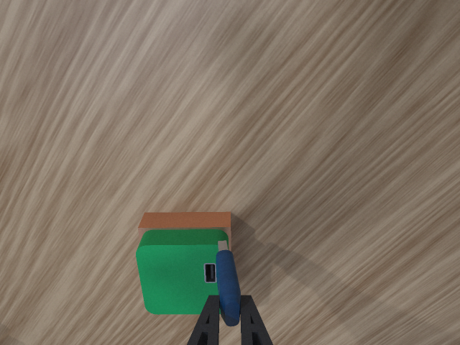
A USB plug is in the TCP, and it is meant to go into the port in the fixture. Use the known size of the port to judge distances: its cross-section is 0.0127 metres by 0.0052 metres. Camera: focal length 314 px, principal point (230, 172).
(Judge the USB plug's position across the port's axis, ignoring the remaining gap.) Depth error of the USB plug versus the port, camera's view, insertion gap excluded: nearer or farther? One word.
nearer
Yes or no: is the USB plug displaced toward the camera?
Yes
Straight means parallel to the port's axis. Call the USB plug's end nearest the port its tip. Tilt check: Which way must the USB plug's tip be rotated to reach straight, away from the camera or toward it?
The tip must be rotated 5° toward the camera.
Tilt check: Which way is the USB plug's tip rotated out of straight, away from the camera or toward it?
The tip is rotated 5° away from the camera.
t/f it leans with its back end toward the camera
true
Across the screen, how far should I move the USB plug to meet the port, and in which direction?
5.6 mm to the left
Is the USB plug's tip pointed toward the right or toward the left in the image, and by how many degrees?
Toward the left, 6°
